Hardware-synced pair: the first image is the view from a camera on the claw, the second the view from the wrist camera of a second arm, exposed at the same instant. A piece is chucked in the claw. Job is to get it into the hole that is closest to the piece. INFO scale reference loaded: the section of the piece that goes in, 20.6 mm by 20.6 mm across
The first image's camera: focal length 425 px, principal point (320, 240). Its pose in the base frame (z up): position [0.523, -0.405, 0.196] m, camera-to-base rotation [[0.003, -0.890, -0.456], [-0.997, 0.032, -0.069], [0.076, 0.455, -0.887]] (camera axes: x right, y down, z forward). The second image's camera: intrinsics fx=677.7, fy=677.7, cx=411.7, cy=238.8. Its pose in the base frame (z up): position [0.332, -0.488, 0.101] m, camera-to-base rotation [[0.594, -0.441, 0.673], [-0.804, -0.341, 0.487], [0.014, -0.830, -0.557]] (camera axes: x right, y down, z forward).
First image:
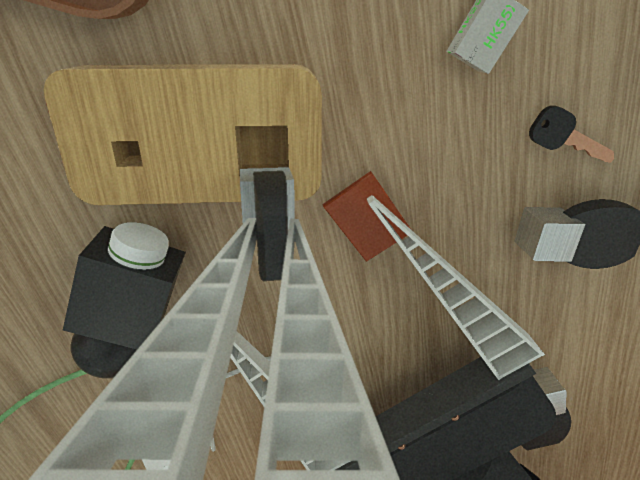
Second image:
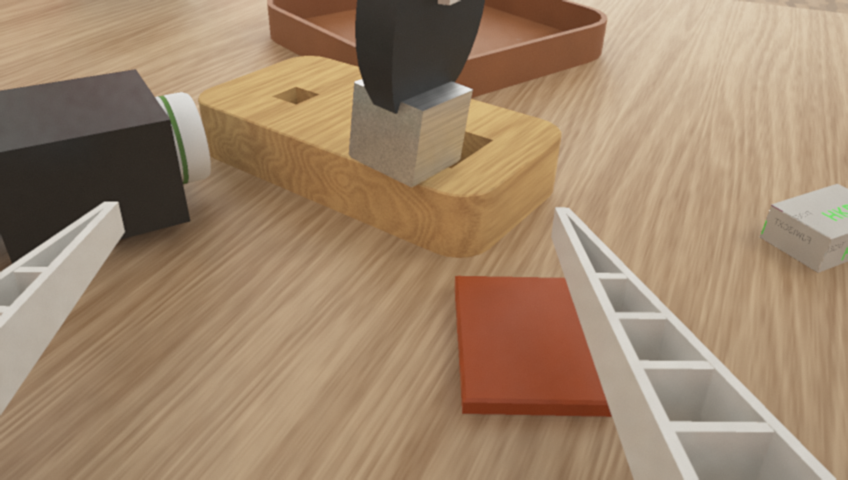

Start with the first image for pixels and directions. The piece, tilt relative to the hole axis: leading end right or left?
Left
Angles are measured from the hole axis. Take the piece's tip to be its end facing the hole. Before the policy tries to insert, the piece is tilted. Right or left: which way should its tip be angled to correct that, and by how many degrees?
Right, 4.6 degrees
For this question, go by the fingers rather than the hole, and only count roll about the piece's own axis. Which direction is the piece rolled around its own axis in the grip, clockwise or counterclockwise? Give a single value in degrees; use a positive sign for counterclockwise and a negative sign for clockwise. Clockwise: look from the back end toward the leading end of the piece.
0.5
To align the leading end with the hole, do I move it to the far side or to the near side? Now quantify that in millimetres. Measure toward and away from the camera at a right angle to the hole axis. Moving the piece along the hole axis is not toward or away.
16.6 mm to the near side
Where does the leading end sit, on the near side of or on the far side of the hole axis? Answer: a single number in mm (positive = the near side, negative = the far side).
-16.6
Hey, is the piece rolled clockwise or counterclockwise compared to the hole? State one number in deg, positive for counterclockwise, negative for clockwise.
-0.7
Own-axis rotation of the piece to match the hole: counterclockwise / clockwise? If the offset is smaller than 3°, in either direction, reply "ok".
ok
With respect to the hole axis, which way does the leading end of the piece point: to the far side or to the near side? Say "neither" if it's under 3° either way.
Far side
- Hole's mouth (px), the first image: (262, 151)
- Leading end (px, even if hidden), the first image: (265, 190)
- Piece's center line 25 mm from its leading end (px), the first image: (269, 210)
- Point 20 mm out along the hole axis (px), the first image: (260, 165)
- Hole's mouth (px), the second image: (440, 142)
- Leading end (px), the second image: (404, 160)
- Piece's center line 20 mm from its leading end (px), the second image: (414, 87)
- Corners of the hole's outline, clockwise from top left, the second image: (386, 145), (431, 120), (493, 140), (451, 168)
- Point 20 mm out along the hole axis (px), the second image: (443, 73)
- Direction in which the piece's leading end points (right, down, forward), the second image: [-0.12, 0.82, 0.56]
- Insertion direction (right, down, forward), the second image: [-0.01, 0.83, 0.56]
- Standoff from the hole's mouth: 1.6 mm
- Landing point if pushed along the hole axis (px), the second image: (404, 165)
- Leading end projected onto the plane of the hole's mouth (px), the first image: (265, 189)
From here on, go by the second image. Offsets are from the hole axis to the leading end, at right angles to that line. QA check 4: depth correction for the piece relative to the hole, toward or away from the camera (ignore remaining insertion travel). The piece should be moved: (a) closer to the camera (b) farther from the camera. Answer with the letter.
b
